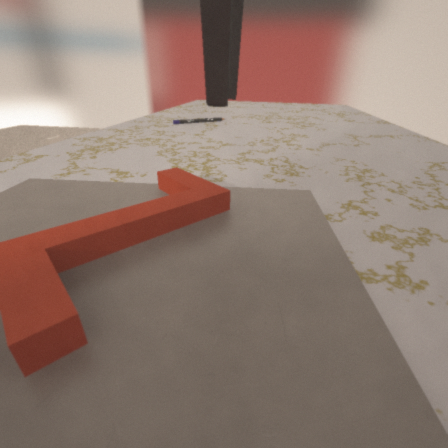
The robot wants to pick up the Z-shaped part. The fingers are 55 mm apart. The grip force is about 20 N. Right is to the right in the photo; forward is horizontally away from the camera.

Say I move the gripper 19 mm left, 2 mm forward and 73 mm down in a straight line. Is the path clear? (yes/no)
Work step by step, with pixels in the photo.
Path of the gripper's tip: (223, 102) to (199, 196)
Height above the table: 81 mm to 8 mm
After 67 mm, a finger hits the Z-shaped part at (197, 201).
Answer: no
